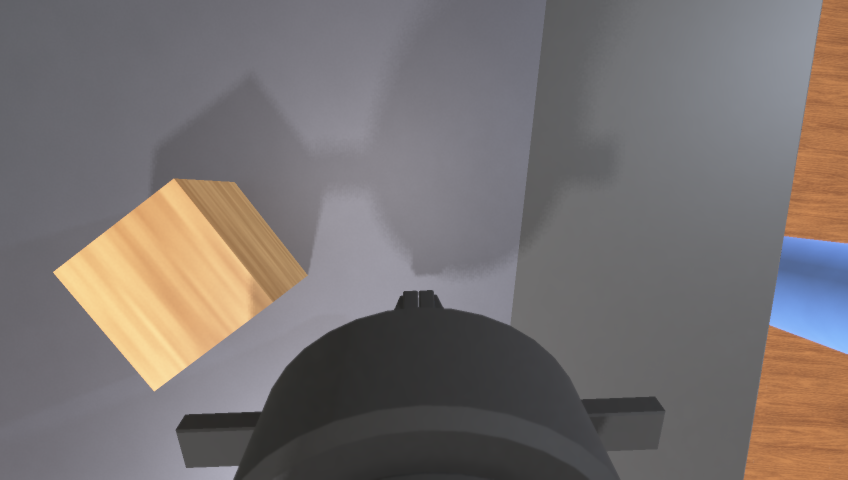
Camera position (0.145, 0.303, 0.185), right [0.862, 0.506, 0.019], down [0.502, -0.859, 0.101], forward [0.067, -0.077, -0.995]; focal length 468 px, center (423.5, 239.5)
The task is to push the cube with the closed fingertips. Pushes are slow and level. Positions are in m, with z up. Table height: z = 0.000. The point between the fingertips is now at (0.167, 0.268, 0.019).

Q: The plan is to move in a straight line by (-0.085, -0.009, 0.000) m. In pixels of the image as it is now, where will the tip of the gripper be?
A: (197, 208)

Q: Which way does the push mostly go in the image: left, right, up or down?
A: left

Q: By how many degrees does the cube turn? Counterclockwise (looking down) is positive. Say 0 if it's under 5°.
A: 42
